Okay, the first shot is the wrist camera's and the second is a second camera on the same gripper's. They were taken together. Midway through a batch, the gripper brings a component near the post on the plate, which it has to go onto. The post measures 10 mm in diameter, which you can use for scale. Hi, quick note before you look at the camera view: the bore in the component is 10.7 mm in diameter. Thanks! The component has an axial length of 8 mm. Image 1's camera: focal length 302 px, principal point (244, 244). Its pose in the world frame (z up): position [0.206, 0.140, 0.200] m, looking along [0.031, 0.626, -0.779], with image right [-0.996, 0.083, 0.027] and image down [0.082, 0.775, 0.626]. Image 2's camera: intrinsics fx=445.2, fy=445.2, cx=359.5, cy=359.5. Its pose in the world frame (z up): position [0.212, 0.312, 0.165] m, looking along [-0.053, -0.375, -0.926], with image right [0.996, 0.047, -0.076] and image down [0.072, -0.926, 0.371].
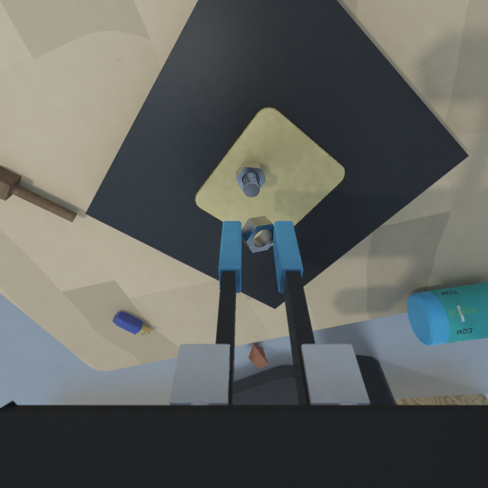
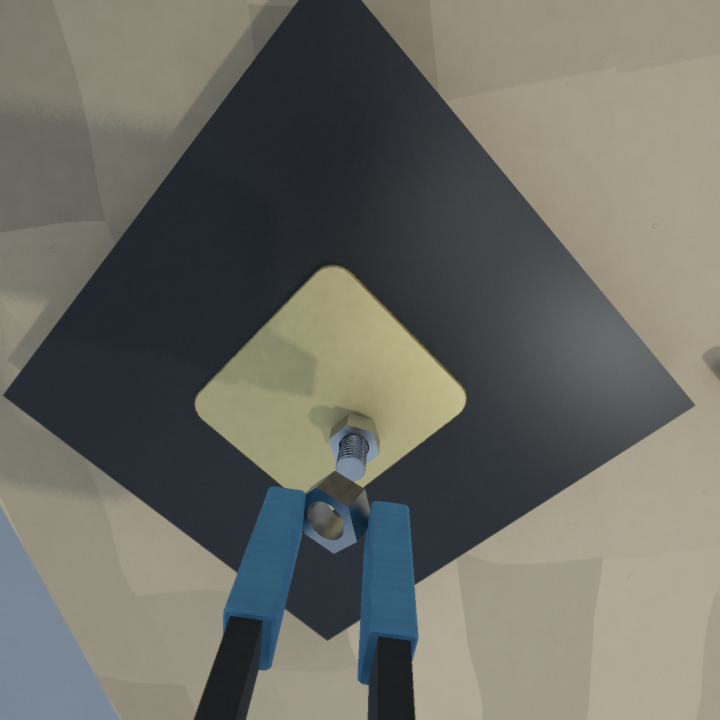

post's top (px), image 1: (251, 190)
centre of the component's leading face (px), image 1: (254, 229)
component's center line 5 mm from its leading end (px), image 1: (259, 234)
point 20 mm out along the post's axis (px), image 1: (253, 208)
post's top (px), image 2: (350, 469)
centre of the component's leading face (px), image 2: (343, 502)
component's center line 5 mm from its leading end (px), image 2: (333, 512)
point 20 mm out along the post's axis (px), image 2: (343, 512)
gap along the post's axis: 26 mm
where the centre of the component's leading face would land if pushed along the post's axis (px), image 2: (352, 446)
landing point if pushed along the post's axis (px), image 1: (252, 203)
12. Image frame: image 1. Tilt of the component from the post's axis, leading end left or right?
left
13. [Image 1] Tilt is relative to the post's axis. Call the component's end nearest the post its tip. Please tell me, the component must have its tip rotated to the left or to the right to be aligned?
To the right.
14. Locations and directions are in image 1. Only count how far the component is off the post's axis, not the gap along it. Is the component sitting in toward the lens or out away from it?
out
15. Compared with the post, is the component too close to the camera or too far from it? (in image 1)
Too far
